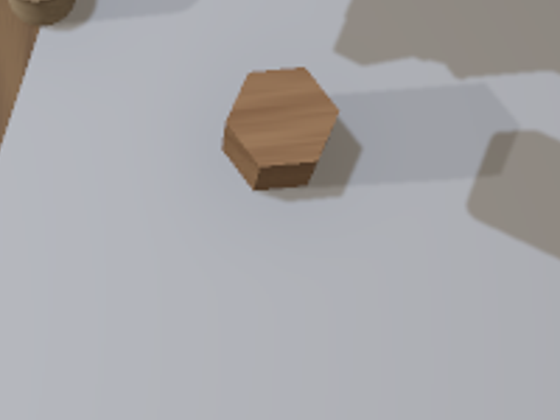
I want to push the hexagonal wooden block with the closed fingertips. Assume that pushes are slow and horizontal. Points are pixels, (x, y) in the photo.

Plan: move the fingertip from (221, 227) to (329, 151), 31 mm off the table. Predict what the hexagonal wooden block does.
It slides, and turns counterclockwise by about 50° (seen from above).
